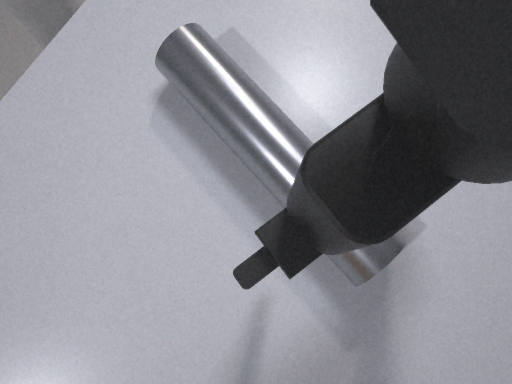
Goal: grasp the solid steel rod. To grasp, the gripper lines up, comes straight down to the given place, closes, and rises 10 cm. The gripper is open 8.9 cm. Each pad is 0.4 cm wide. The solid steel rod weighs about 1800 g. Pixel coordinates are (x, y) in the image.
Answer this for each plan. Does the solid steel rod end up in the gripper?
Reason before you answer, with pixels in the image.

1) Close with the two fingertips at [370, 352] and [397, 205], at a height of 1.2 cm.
Way in: clear.
The fingers overlap it by 2.5 cm from their tips.
They only catch its edge, so the first finger pushes it aside.
Answer: No.
